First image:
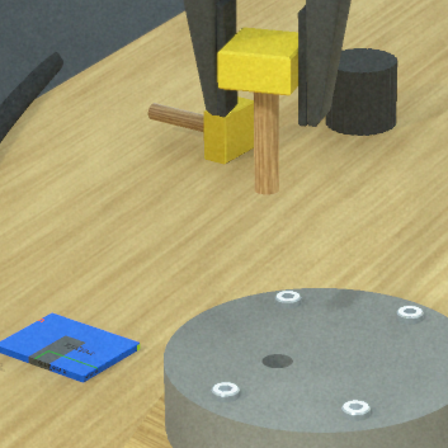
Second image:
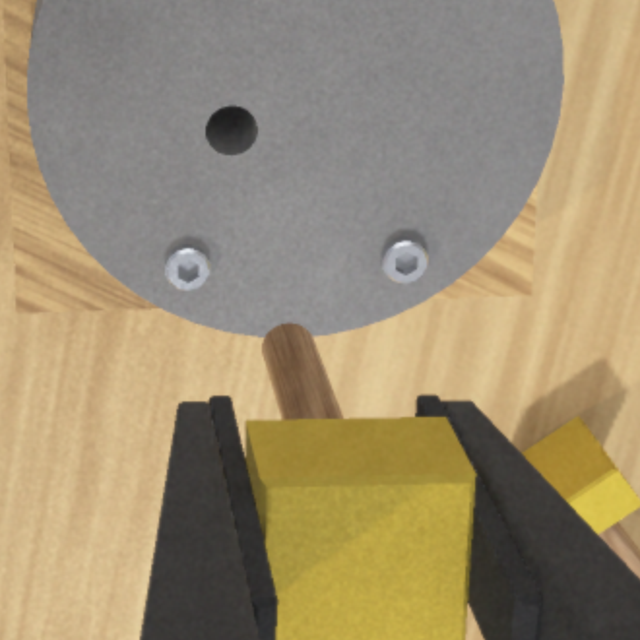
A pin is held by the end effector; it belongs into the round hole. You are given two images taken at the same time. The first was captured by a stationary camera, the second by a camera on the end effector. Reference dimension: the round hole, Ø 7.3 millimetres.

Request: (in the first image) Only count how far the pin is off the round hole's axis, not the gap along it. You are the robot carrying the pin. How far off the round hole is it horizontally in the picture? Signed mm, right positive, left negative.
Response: -2.2 mm
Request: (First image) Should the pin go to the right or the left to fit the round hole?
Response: It should go to the right.
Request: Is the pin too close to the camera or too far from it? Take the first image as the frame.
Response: Too close
